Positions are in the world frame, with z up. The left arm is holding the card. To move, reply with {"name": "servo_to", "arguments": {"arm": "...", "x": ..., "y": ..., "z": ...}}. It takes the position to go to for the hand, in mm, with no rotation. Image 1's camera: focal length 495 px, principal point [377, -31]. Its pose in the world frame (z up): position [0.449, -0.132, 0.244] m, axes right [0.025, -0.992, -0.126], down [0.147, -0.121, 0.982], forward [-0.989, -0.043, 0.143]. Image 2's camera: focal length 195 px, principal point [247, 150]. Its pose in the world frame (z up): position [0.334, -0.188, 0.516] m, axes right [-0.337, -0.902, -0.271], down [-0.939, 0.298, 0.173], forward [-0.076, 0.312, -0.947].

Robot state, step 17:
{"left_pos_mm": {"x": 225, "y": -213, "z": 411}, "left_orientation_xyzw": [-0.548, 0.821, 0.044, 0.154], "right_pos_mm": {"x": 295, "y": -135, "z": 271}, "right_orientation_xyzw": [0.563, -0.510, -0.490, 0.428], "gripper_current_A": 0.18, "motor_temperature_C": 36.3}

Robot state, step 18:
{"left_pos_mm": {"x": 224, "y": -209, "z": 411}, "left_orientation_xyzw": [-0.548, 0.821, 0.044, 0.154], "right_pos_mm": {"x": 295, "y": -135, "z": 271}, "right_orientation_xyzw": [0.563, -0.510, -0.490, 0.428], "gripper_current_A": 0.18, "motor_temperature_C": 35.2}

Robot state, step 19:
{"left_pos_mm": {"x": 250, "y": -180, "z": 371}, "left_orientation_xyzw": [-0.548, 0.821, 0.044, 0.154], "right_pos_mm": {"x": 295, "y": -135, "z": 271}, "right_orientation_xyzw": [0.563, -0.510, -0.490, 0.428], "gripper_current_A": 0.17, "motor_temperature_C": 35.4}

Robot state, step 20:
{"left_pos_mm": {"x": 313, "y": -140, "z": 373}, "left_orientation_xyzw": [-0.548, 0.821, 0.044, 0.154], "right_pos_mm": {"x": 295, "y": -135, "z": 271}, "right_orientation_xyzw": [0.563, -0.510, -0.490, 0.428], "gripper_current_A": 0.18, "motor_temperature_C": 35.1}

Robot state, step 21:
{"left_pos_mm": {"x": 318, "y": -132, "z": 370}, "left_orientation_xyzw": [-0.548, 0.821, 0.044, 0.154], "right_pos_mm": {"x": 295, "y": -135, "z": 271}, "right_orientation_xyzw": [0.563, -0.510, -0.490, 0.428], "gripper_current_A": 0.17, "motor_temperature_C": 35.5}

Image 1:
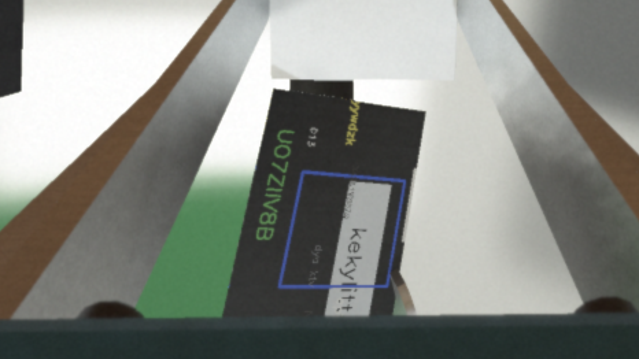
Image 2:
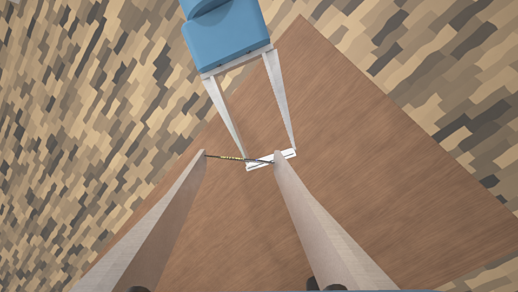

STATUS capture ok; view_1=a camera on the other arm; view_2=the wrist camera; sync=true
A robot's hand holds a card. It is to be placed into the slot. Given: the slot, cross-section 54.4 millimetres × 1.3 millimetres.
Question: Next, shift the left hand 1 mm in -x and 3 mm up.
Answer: {"name": "servo_to", "arguments": {"arm": "left", "x": 317, "y": -132, "z": 373}}
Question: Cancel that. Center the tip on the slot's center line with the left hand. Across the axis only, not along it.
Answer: {"name": "servo_to", "arguments": {"arm": "left", "x": 318, "y": -135, "z": 370}}
